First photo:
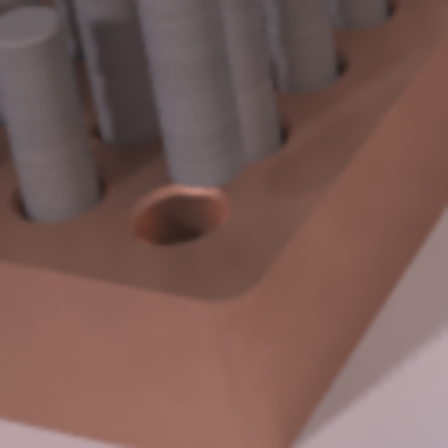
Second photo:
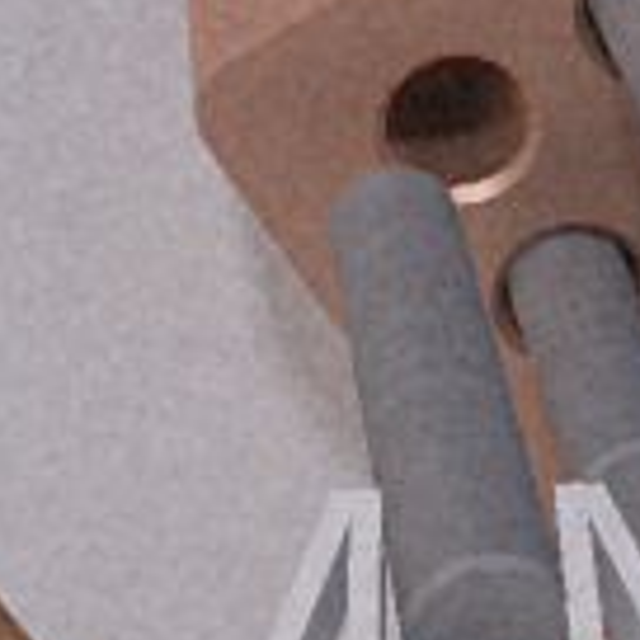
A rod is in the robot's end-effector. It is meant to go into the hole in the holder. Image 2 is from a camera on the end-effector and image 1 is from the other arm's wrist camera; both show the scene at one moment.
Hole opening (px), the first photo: [178, 213]
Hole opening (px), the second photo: [459, 127]

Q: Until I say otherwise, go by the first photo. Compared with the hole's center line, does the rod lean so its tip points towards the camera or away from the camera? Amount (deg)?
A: 0°
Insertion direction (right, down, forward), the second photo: [-0.07, -0.33, 0.94]
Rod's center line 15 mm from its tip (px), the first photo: [193, 83]
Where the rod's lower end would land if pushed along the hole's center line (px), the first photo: [219, 226]
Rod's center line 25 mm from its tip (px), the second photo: [432, 390]
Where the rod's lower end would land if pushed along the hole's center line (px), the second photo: [379, 160]

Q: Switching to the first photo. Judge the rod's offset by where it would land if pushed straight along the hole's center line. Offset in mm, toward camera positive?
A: 5.5 mm

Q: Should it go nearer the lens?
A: No
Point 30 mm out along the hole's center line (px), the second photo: [516, 312]
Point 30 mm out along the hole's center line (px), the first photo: [146, 44]
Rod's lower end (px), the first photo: [209, 169]

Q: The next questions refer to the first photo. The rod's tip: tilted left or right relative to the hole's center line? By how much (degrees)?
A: 0°
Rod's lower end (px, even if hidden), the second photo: [392, 219]
